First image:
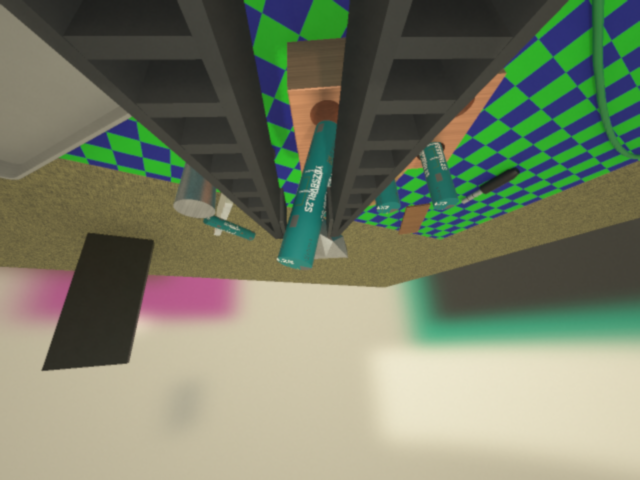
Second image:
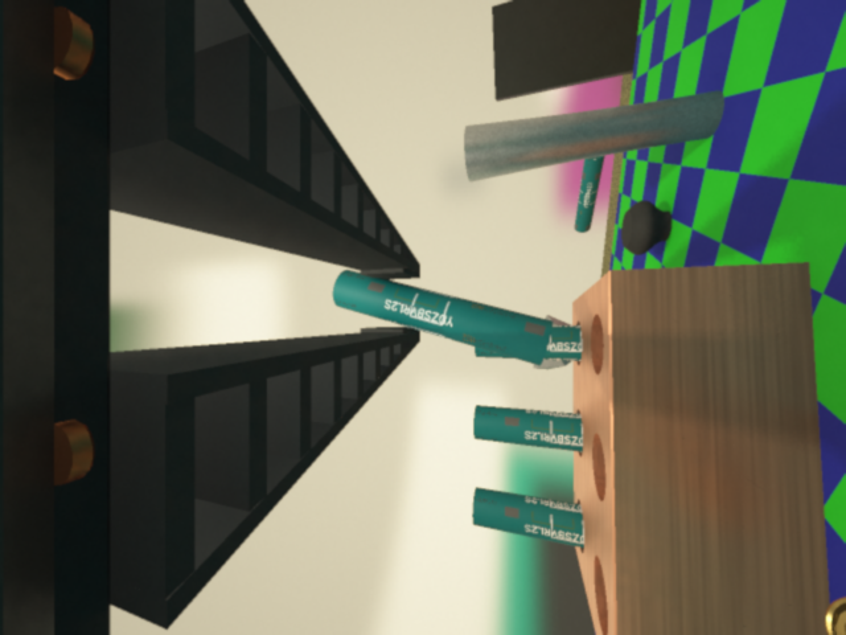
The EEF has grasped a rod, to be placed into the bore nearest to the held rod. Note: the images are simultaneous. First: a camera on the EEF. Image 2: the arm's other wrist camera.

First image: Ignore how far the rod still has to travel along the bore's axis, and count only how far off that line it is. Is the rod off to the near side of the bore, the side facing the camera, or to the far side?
near
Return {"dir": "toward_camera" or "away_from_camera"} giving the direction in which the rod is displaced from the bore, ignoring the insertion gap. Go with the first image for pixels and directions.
{"dir": "toward_camera"}
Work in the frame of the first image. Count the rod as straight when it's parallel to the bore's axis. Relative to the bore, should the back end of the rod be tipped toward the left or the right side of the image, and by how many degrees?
Toward the right side, 14.6 degrees
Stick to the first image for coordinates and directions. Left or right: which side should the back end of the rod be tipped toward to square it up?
Right
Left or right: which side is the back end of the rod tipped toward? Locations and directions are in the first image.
Left
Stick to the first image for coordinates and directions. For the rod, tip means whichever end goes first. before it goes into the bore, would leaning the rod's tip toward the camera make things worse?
no
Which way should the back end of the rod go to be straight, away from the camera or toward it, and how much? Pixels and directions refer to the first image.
Away from the camera, 3.3 degrees.
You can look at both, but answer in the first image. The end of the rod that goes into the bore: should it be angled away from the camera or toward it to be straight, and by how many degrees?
Toward the camera, 3.3°
